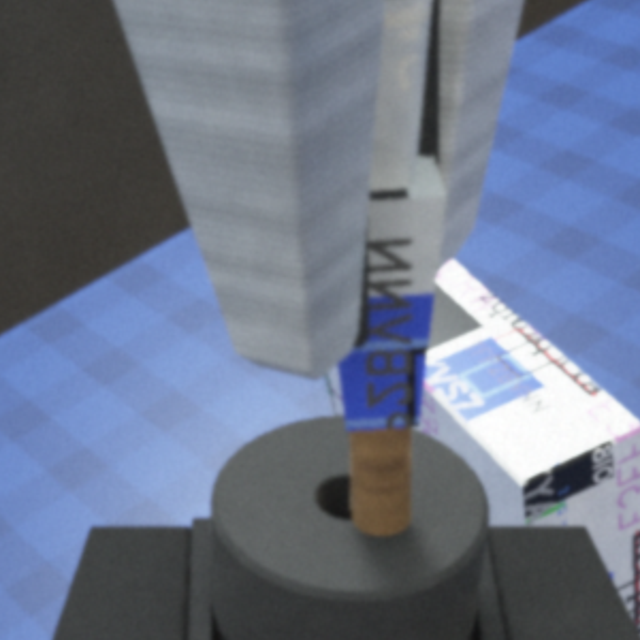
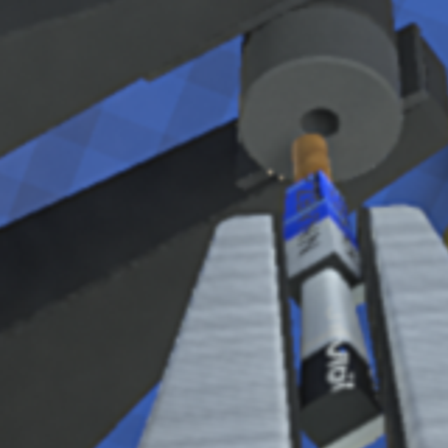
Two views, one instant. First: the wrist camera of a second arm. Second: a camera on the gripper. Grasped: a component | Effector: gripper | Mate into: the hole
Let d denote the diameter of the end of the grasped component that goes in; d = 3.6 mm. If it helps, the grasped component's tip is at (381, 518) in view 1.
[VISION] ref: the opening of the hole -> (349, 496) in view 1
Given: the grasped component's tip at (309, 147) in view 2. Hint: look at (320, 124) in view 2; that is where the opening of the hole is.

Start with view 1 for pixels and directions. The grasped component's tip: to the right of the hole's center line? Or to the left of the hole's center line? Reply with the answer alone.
Right
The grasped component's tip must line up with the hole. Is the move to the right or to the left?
Left
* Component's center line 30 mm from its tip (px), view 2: (334, 359)
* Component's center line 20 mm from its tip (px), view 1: (376, 203)
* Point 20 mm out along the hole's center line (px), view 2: (322, 274)
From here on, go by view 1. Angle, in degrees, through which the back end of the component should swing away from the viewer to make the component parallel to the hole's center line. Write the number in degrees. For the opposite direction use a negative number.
-6.4
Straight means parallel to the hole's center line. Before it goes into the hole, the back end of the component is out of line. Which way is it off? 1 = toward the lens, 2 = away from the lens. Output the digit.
2
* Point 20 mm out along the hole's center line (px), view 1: (367, 206)
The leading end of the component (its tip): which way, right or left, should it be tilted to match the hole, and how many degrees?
Left, 4.5°
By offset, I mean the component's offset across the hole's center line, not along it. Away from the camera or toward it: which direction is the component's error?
Toward the camera.
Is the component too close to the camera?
Yes.
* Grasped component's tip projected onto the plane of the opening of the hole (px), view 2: (309, 145)
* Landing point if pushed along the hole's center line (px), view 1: (381, 523)
